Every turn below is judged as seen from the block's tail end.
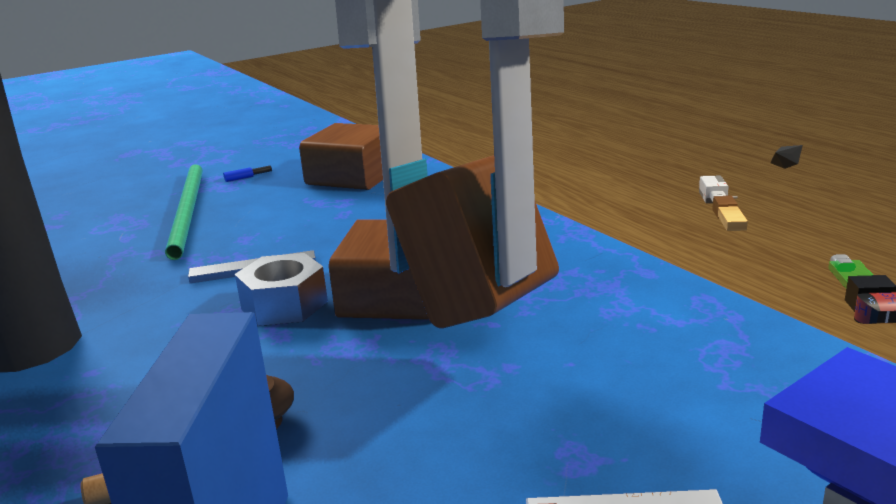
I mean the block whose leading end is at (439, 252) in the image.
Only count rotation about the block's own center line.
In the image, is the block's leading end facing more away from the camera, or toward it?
toward

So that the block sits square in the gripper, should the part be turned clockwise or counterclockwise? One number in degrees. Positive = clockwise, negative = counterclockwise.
-20.7
